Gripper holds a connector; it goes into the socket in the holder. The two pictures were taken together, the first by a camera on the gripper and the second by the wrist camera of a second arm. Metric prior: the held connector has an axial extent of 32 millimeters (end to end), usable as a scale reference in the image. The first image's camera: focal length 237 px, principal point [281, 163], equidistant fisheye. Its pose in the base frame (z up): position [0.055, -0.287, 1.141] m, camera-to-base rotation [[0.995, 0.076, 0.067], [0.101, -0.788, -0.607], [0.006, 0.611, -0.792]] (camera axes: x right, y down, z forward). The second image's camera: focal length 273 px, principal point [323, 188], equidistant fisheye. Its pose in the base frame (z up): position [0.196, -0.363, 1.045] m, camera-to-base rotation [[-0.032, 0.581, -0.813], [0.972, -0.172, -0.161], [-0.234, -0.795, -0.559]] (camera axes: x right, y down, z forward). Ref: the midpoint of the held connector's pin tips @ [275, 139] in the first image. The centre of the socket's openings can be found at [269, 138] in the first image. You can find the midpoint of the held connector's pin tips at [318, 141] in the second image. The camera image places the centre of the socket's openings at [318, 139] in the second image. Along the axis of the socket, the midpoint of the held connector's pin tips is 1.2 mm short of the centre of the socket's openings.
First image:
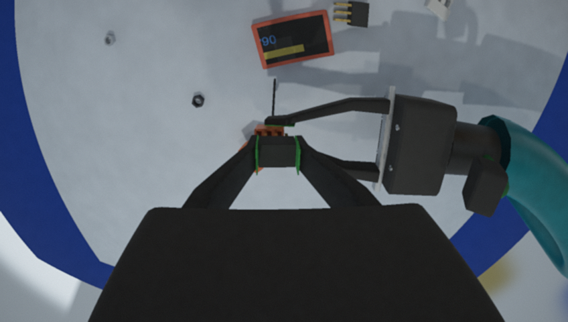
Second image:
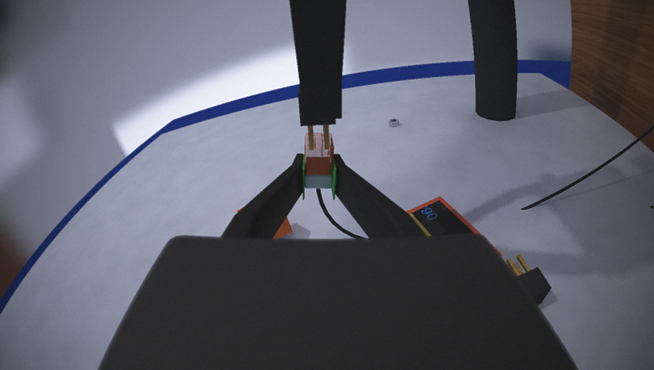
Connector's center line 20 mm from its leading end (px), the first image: [276, 149]
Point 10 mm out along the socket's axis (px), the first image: [268, 142]
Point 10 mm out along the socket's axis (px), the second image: [319, 123]
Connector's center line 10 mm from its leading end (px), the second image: [318, 124]
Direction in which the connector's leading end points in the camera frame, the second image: [0.04, 0.80, 0.60]
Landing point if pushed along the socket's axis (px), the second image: [318, 143]
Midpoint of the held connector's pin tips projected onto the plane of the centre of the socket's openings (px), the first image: [275, 139]

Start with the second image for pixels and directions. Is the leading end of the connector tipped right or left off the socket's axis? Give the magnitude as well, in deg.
4.1 degrees right

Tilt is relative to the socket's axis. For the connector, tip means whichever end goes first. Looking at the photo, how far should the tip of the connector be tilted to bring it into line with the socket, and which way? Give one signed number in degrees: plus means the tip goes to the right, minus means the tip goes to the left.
-4.1°

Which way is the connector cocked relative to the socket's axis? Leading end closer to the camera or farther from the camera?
Farther

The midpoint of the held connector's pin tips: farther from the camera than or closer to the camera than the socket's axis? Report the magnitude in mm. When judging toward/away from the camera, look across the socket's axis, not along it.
5.3 mm closer

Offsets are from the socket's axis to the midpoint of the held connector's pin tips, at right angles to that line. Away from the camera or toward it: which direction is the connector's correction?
Away from the camera.

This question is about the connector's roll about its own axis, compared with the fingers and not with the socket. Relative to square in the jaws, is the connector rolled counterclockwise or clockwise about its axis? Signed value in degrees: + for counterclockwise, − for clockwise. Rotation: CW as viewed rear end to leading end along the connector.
0.0
